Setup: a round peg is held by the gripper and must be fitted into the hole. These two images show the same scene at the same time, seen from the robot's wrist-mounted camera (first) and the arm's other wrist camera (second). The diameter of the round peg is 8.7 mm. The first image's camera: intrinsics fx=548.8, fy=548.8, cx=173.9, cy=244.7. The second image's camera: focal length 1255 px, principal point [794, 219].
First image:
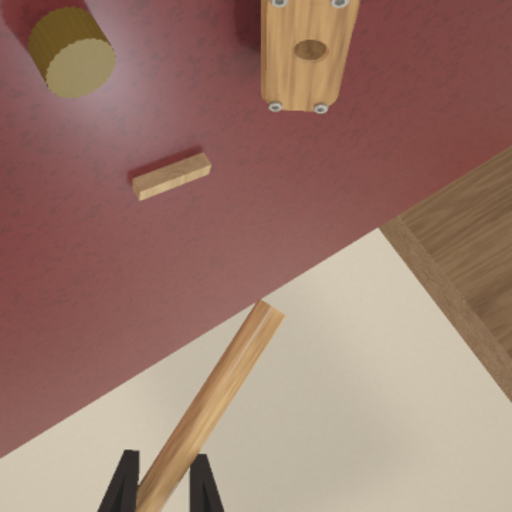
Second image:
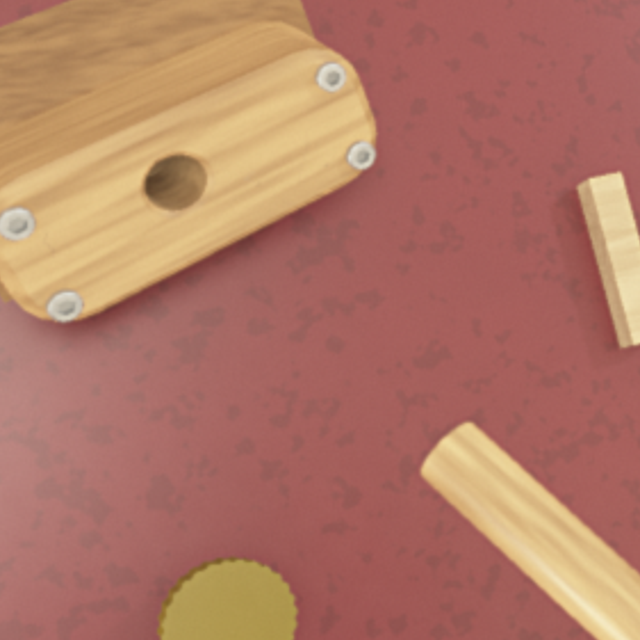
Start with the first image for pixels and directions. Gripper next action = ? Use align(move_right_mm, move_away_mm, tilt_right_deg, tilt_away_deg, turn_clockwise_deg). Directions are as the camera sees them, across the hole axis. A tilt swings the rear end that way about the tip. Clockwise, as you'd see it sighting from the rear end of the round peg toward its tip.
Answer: align(4.2, 0.2, 27, -10, 0)
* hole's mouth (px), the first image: [309, 52]
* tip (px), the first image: [272, 307]
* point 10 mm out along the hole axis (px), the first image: [307, 78]
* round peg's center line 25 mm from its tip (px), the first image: [222, 385]
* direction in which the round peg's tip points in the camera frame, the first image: [0.55, -0.84, 0.05]
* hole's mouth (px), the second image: [178, 184]
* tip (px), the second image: [447, 449]
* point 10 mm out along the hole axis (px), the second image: [202, 207]
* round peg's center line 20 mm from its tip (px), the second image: [563, 556]
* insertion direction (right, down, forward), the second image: [-0.69, -0.37, 0.62]
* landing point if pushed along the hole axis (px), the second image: [187, 205]
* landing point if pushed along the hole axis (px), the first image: [296, 51]
